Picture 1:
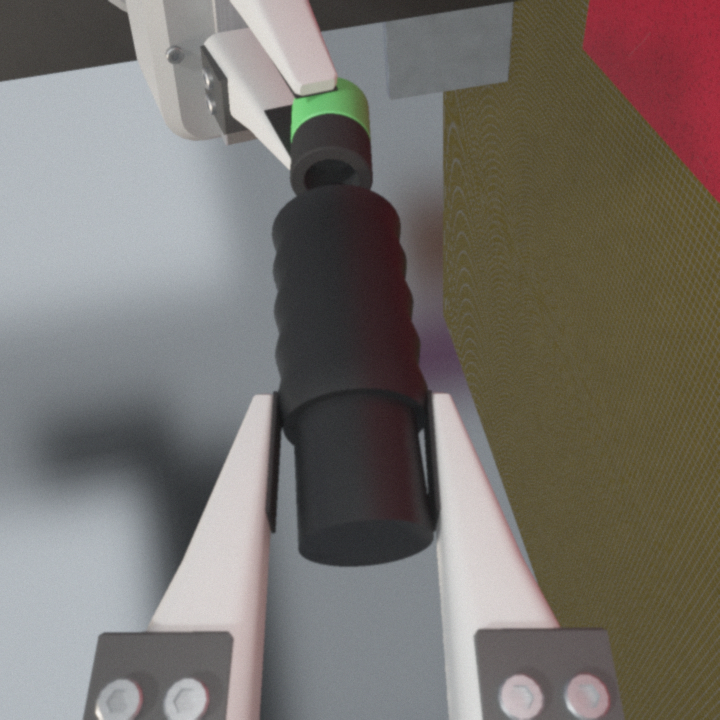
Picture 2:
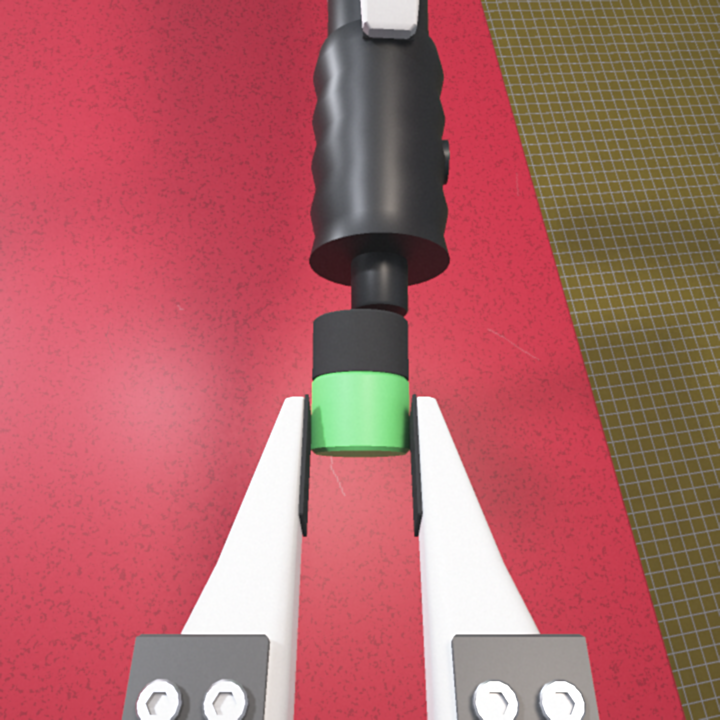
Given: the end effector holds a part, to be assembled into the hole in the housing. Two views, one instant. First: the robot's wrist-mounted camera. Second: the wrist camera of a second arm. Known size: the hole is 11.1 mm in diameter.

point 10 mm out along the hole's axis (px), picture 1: (331, 215)

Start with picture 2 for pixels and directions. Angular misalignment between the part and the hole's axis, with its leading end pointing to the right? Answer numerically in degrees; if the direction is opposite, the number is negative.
0.0
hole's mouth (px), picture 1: (331, 181)
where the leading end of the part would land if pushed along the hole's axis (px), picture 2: (379, 322)
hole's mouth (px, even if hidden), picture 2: (360, 321)

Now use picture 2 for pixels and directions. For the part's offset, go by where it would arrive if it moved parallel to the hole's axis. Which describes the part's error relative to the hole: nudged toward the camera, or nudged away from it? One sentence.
It's nudged away from the camera.

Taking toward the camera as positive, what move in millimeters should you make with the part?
0.6 mm
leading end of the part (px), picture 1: (333, 200)

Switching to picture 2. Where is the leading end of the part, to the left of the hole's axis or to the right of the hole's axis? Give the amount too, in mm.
right, 3.5 mm
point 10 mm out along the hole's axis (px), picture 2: (360, 269)
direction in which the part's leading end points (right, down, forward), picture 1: [-0.09, -0.83, 0.55]
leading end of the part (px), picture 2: (379, 313)

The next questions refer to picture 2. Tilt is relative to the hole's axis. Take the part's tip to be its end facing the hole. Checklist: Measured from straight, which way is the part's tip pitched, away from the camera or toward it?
The tip is pitched 3.4° toward the camera.

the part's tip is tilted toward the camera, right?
yes
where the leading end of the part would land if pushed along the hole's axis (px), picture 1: (333, 194)
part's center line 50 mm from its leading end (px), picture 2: (378, 78)
